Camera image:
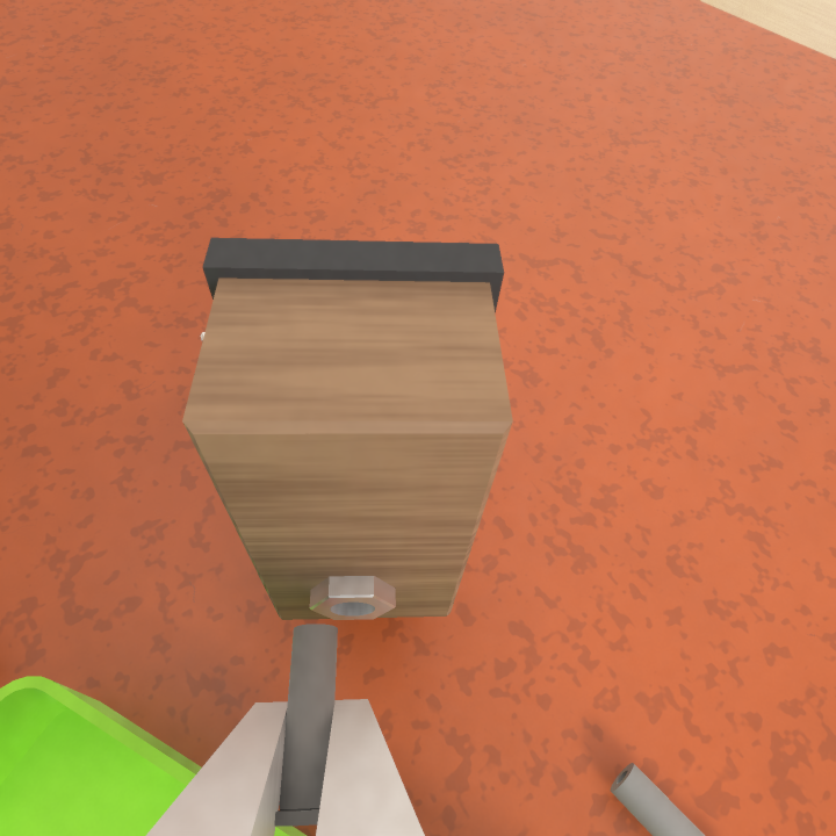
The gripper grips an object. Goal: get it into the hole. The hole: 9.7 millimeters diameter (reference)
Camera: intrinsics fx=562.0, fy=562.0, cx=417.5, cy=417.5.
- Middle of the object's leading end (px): (315, 629)
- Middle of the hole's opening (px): (352, 609)
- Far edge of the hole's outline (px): (351, 616)
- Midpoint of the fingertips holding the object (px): (313, 711)
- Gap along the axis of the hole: 4.3 mm
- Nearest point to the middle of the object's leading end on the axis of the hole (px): (352, 629)
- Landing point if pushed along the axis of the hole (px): (317, 608)
